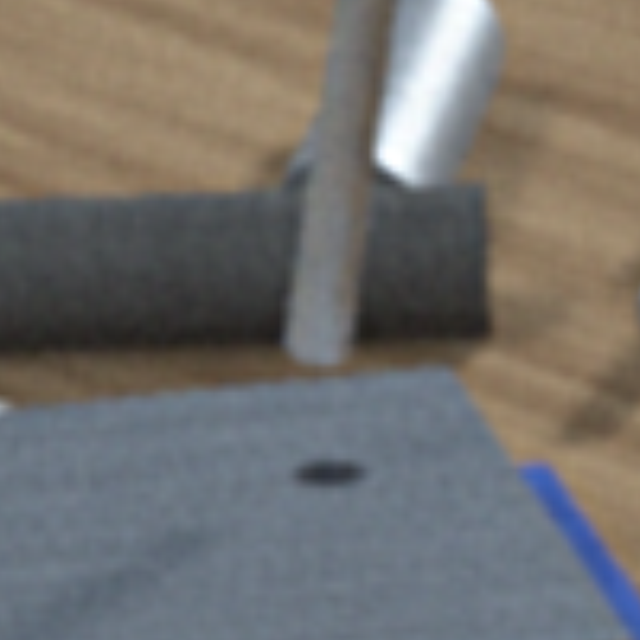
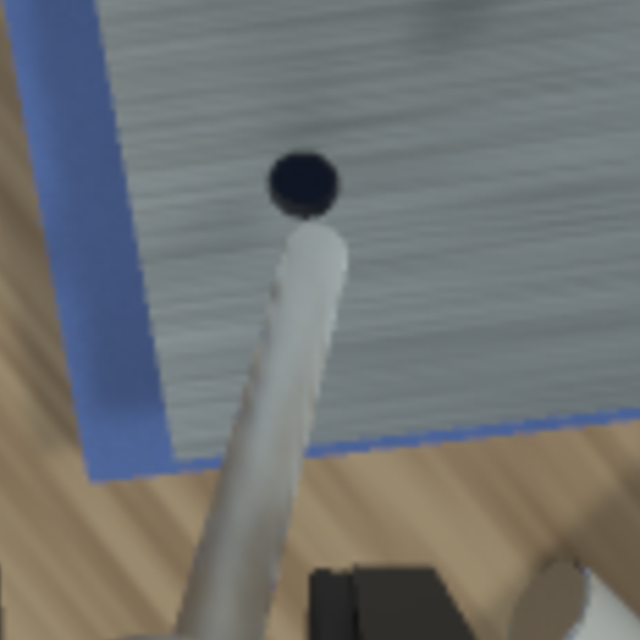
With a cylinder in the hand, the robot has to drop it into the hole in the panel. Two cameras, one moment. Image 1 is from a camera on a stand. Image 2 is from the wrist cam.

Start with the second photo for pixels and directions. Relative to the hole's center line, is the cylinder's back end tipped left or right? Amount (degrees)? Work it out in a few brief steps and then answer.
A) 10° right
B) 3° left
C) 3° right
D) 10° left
Tip at [317, 250]
30 mm back along its center line: [248, 519]
If it were straight, that would be at [338, 529]
The difference has a component of 90.0 px left
At about 16.94 px/mm, that's 90.0 / 16.94 = 5.3 mm
Its back end leans asin(5.3 / 30) = 10° that way, so its tip points right
Answer: D
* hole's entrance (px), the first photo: [330, 473]
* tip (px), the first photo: [315, 356]
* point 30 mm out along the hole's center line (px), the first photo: [313, 101]
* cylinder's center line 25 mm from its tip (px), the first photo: [360, 45]
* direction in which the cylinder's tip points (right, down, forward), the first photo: [-0.16, 0.91, 0.37]
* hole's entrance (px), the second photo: [303, 185]
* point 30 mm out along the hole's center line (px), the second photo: [319, 423]
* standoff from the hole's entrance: 9.6 mm
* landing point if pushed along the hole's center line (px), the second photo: [312, 184]
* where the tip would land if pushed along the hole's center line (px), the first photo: [321, 473]
